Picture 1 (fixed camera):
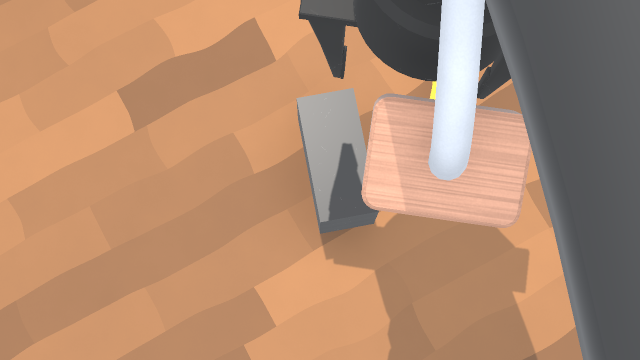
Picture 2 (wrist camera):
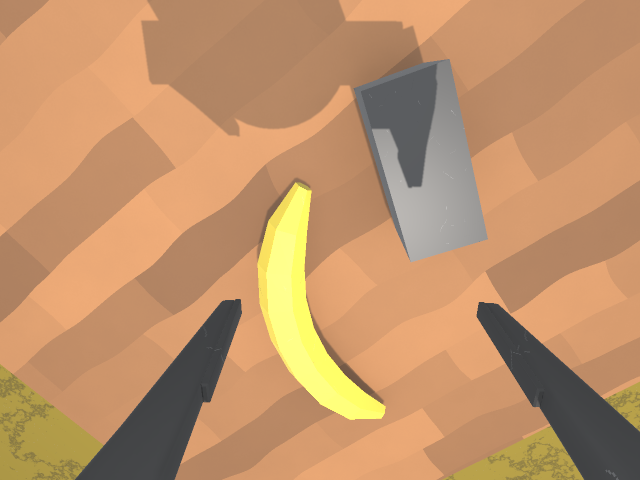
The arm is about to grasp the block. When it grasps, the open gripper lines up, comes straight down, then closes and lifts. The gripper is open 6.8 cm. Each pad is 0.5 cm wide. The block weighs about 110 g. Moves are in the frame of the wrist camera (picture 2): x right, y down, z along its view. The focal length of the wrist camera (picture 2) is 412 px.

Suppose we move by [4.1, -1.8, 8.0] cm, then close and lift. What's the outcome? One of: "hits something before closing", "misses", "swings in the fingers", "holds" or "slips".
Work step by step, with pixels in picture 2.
Open fingertips: [357, 241] and [498, 243]
Their height above the table: 2.7 cm
Way in: clear.
The fingers overlap it by 1.7 cm from their tips.
They meet a corner or a slope.
That's too steep for friction to hold.
Answer: slips

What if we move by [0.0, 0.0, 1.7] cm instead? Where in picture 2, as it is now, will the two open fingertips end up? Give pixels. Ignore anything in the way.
[251, 297] and [457, 300]

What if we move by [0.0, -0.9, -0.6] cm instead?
[237, 277] and [484, 279]

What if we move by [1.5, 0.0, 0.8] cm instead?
[295, 301] and [516, 304]
